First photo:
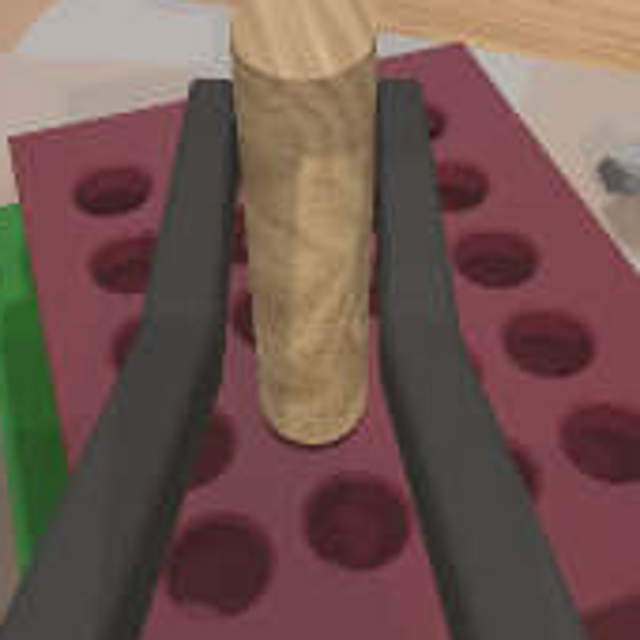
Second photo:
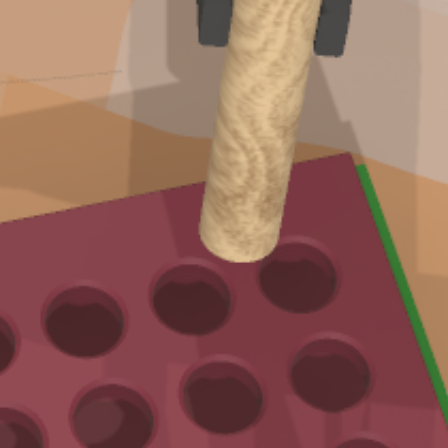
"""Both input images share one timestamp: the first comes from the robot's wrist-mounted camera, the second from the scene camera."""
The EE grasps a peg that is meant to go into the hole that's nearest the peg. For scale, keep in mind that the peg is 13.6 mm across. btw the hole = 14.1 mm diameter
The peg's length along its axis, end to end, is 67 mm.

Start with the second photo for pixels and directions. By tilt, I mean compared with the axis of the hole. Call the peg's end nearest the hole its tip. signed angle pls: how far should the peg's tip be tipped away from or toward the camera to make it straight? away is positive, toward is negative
+11°
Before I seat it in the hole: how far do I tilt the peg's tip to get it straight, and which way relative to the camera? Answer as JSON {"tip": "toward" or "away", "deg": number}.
{"tip": "away", "deg": 11}
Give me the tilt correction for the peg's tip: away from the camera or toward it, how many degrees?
Away from the camera, 11°
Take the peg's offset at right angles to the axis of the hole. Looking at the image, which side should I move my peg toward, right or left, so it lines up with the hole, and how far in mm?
Left, 6 mm
